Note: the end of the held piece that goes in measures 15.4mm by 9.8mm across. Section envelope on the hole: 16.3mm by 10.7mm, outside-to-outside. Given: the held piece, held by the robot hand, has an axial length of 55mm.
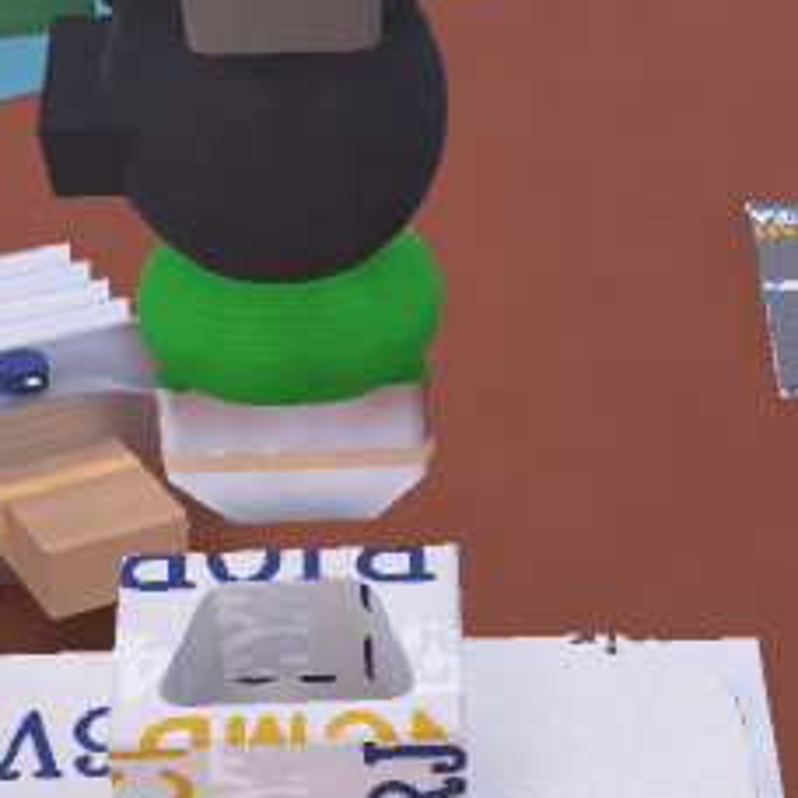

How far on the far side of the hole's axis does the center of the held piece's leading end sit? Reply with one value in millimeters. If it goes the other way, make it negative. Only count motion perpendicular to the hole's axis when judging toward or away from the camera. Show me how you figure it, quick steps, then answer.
Tip at (304, 486), hole at (288, 639)
Gap along the axis ≈ 13.1 mm
Pushed straight in, it lands at (315, 631)
Its miss has a component of 6.2 px further from the camera
Scale that way ≈ 11.55 px/mm
Offset = 6.2 / 11.55 = 0.5 mm
Answer: +0.5
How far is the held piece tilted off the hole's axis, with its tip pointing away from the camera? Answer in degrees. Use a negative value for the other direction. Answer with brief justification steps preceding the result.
Tip at (304, 486)
20 mm back along its center line: (283, 229)
If it were straight, that would be at (284, 226)
The difference has a component of 2.8 px nearer to the camera
At about 11.45 px/mm, that's 2.8 / 11.45 = 0.2 mm
Its tail end leans asin(0.2 / 20) = 1° that way, so its tip points further from the camera
Answer: +1
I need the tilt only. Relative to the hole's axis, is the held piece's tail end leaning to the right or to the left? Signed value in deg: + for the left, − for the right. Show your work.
Tip at (304, 486)
20 mm back along its center line: (283, 229)
If it were straight, that would be at (284, 226)
The difference has a component of 0.3 px to the left
At about 18.33 px/mm, that's 0.3 / 18.33 = 0.0 mm
Its tail end leans asin(0.0 / 20) = 0° that way
Answer: 0
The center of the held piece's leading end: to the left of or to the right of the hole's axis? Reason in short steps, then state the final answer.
Tip at (304, 486), hole at (288, 639)
Gap along the axis ≈ 13.1 mm
Pushed straight in, it lands at (315, 631)
Its miss has a component of 28.2 px to the right
Scale that way ≈ 15.54 px/mm
Offset = 28.2 / 15.54 = 1.8 mm
Answer: Right
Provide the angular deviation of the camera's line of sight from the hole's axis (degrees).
42 degrees
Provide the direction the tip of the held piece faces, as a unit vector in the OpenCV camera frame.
[0.01, 0.69, 0.72]
